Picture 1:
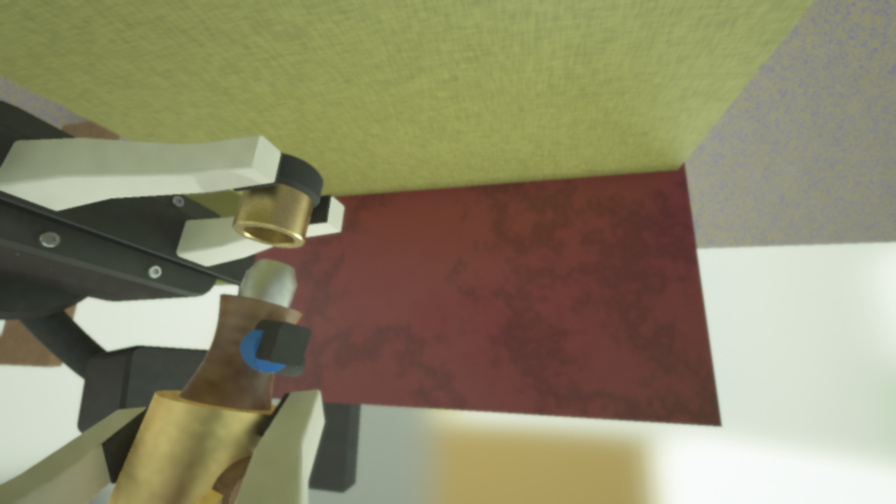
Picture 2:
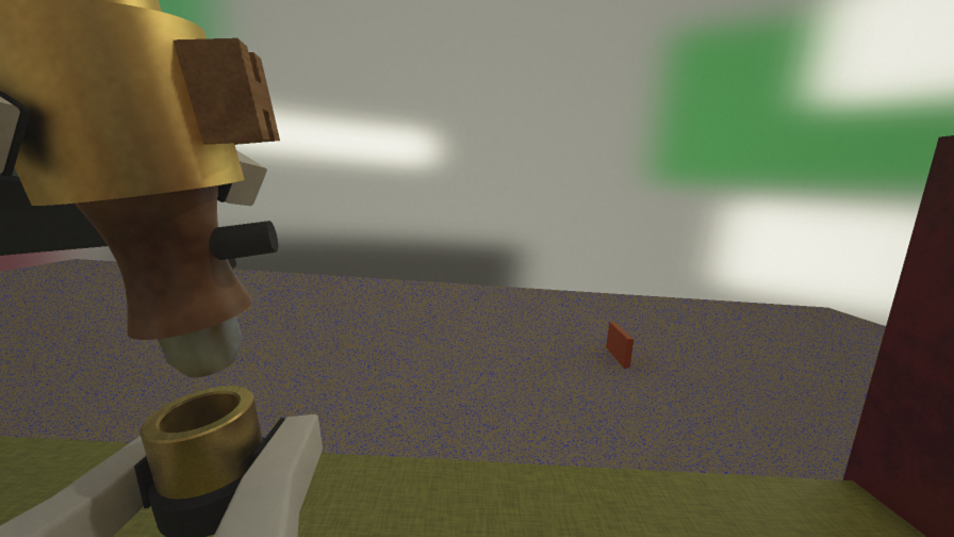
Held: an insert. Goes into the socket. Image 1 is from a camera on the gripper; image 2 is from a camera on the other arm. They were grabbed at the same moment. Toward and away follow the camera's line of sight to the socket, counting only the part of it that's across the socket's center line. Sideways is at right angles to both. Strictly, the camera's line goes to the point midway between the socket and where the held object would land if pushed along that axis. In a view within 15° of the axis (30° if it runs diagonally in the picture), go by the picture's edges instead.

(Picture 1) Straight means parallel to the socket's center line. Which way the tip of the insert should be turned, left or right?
It should be turned to the left.

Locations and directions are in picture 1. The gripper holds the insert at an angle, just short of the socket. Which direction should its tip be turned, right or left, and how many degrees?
Left, 5 degrees

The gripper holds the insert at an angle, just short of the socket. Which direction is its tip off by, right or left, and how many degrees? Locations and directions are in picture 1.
Right, 5 degrees

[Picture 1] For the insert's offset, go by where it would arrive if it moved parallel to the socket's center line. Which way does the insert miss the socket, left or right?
right

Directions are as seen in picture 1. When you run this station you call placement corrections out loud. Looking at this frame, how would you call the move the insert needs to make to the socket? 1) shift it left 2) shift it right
1
